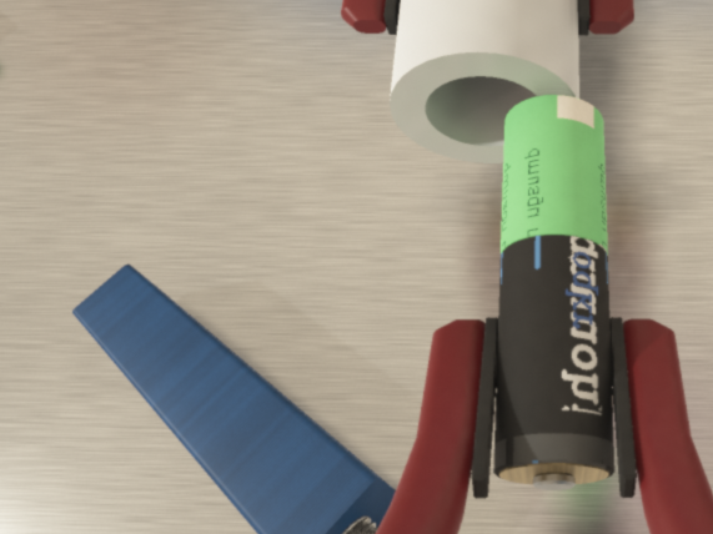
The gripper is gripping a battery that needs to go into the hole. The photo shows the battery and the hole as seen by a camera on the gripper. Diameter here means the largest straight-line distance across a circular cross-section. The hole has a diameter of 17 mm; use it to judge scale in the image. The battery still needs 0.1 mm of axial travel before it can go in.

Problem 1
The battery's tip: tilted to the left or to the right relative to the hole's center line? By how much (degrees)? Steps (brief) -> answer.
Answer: Tip at (554,122)
50 mm back along its center line: (554,475)
If it were straight, that would be at (554,475)
The difference has a component of 0.0 px to the right
At about 8.5 px/mm, that's 0.0 / 8.5 = 0.0 mm
Its tail end leans asin(0.0 / 50) = 0° that way
Final answer: 0 deg
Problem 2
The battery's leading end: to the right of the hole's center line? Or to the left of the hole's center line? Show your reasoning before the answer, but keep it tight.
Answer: Tip at (554,122), hole at (485,113)
Gap along the axis ≈ 0.1 mm
Pushed straight in, it lands at (554,121)
Its miss has a component of 69.0 px to the right
Scale that way ≈ 6.97 px/mm
Offset = 69.0 / 6.97 = 9.9 mm
Final answer: Right
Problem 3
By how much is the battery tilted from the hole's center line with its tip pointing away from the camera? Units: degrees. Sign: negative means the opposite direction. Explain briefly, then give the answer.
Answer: Tip at (554,122)
50 mm back along its center line: (554,475)
If it were straight, that would be at (554,475)
The difference has a component of 0.0 px nearer to the camera
At about 1.65 px/mm, that's 0.0 / 1.65 = 0.0 mm
Its tail end leans asin(0.0 / 50) = 0° that way
Final answer: 0
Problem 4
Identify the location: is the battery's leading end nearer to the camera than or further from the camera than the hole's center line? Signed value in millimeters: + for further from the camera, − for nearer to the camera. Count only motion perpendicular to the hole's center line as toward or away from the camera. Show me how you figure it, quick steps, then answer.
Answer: Tip at (554,122), hole at (485,113)
Gap along the axis ≈ 0.1 mm
Pushed straight in, it lands at (554,121)
Its miss has a component of 6.0 px further from the camera
Scale that way ≈ 4.04 px/mm
Offset = 6.0 / 4.04 = 1.5 mm
Final answer: 1.5
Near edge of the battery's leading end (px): (556,92)
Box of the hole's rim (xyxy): [425, 76, 544, 146]
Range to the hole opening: 11.8 cm
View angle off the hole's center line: 55 deg
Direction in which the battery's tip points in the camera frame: [-0.01, -0.90, 0.44]
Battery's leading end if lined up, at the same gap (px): (485,114)
